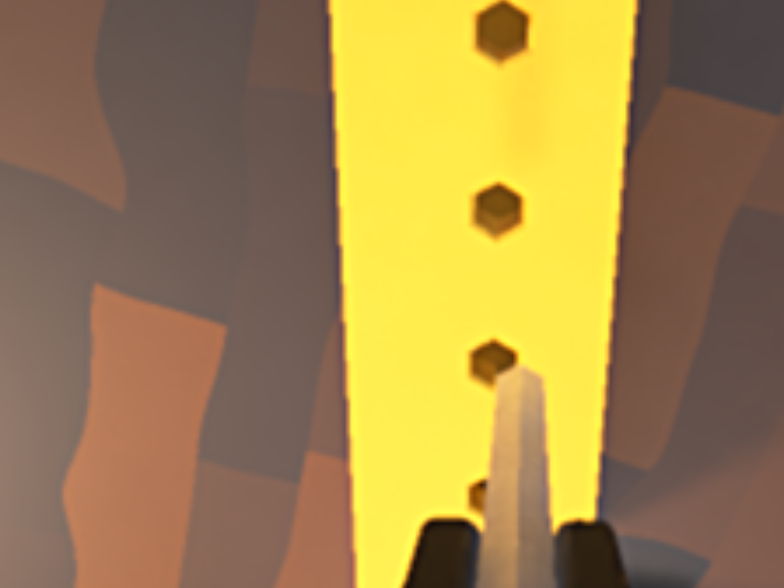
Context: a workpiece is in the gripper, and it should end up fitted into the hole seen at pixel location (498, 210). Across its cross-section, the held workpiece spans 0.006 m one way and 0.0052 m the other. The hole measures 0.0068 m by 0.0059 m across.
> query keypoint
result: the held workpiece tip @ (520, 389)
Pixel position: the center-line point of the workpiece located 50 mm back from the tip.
(516, 572)
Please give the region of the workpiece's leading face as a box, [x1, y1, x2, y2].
[497, 364, 544, 413]
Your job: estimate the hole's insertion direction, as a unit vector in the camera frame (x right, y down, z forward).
[0.01, -0.51, 0.86]
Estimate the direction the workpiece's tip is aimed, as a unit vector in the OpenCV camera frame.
[0.01, -0.34, 0.94]
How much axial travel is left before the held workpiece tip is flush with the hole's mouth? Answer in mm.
18.8 mm
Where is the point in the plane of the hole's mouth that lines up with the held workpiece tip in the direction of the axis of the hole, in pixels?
(521, 323)
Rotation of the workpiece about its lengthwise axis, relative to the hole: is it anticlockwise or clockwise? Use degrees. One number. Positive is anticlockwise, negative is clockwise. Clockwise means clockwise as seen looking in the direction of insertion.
1
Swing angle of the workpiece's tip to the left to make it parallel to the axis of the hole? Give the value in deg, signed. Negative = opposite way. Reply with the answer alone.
0
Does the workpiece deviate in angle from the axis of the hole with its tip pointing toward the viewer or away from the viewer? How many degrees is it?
away, 11 deg
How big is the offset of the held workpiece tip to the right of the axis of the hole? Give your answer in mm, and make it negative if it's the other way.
3.5
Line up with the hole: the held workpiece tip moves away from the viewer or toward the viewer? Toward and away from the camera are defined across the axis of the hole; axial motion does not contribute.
toward
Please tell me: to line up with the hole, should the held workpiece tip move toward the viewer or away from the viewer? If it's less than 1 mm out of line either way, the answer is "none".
toward
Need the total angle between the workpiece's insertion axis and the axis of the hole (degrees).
11 deg
